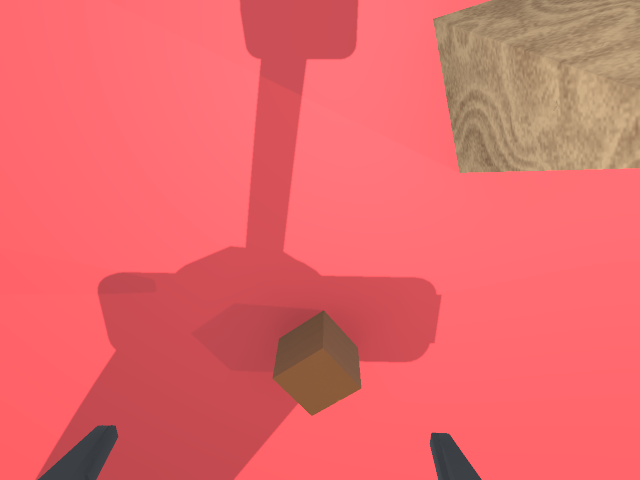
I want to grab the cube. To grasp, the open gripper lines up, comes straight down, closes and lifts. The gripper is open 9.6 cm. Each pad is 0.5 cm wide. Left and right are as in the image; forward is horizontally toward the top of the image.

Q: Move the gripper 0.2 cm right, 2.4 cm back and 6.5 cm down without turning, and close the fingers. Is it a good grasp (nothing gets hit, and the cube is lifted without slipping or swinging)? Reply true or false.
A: true
